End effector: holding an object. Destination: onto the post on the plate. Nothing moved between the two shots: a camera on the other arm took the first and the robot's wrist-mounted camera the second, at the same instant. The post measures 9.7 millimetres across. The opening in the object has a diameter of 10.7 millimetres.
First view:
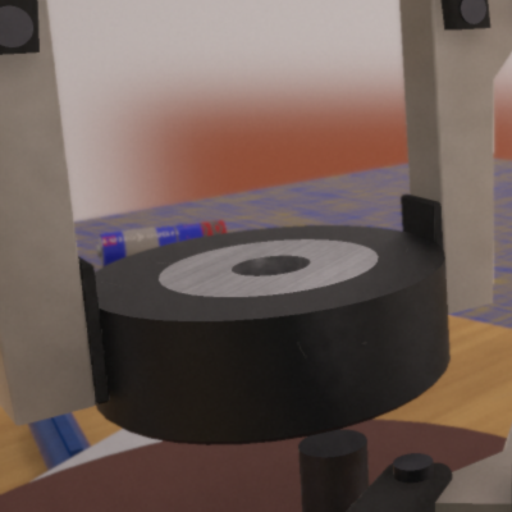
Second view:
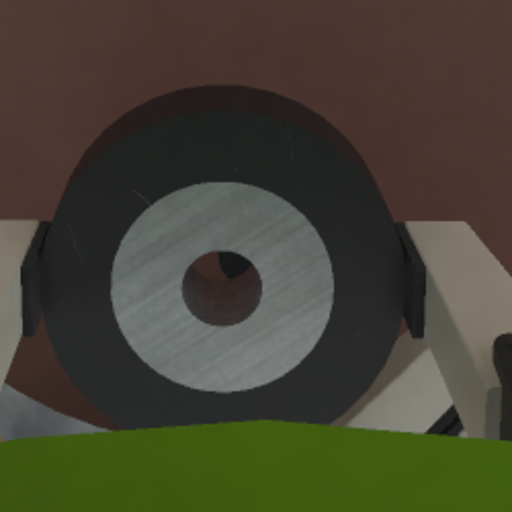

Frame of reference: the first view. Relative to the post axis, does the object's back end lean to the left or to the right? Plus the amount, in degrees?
Left, 1.2°
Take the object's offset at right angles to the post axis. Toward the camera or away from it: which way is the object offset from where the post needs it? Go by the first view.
Away
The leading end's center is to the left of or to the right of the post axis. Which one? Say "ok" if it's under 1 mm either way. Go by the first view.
Left
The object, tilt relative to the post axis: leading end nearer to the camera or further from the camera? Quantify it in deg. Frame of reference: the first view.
Further, 0.9°
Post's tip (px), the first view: (332, 442)
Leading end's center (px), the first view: (280, 373)
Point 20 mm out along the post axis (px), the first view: (325, 308)
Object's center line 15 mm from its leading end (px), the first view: (271, 272)
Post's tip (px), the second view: (249, 257)
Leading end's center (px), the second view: (221, 245)
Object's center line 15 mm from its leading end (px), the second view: (222, 285)
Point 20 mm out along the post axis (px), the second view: (257, 309)
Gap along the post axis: 10 mm
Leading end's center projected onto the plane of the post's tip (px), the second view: (219, 222)
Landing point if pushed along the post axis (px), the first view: (284, 439)
